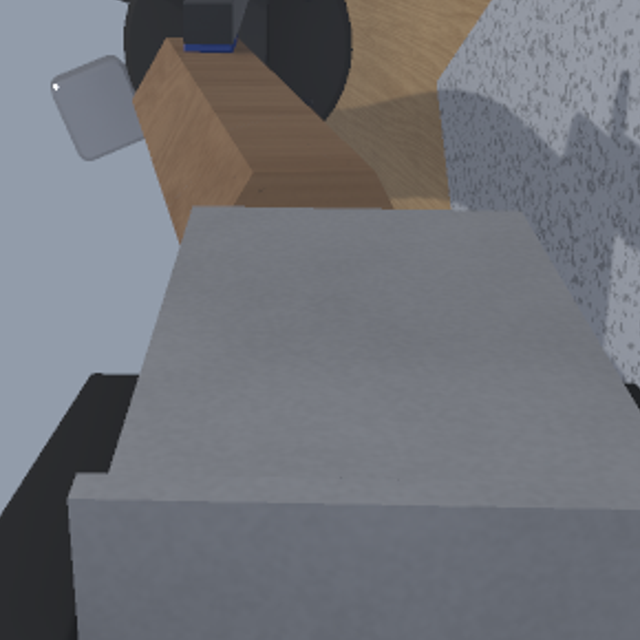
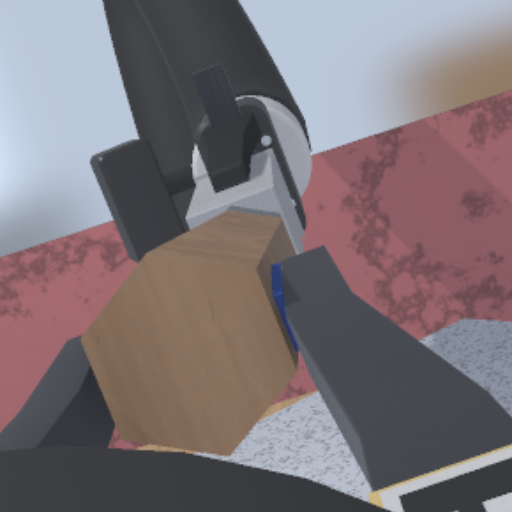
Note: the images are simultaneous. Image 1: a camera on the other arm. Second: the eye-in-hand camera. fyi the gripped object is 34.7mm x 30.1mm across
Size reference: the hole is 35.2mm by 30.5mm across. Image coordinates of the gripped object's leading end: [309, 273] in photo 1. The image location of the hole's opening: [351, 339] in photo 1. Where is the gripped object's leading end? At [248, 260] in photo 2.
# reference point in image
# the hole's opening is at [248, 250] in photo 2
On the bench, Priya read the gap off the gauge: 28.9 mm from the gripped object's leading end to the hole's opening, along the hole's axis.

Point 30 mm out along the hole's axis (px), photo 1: [343, 258]
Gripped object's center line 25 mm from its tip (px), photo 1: [279, 224]
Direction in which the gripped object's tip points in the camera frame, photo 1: [0.18, 0.41, -0.89]
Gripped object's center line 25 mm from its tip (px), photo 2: [242, 270]
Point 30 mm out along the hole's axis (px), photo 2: [247, 277]
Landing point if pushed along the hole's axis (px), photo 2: [248, 236]
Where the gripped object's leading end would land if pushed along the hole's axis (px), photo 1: [310, 354]
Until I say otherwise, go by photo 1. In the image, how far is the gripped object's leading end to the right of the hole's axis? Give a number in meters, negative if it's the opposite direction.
-0.005
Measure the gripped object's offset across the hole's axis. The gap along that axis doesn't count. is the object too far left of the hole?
yes
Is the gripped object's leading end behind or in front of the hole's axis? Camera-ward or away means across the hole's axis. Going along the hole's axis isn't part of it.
Behind
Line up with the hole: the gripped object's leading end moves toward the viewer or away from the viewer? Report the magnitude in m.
Toward, 0.002 m
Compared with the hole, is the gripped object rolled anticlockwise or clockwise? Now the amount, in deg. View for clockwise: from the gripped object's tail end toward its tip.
Anticlockwise, 1°
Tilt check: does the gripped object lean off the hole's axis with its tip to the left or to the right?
Right
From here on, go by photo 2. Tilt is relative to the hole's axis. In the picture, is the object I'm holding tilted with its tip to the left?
No
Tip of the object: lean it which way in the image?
Left
